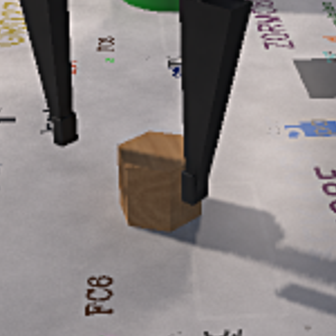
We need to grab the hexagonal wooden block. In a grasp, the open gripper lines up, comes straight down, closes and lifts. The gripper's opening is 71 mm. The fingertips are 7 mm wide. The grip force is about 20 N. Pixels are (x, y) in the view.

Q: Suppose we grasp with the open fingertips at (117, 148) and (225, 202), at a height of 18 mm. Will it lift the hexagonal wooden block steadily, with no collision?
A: Yes
